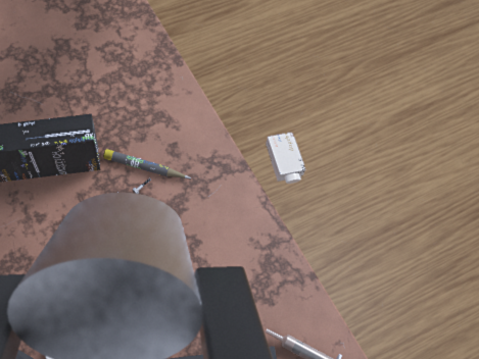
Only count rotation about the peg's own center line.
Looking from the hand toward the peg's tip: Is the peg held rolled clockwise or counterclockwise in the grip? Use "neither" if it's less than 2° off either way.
clockwise
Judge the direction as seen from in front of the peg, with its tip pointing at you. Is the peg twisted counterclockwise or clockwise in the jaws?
counterclockwise
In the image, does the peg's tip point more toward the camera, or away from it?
away
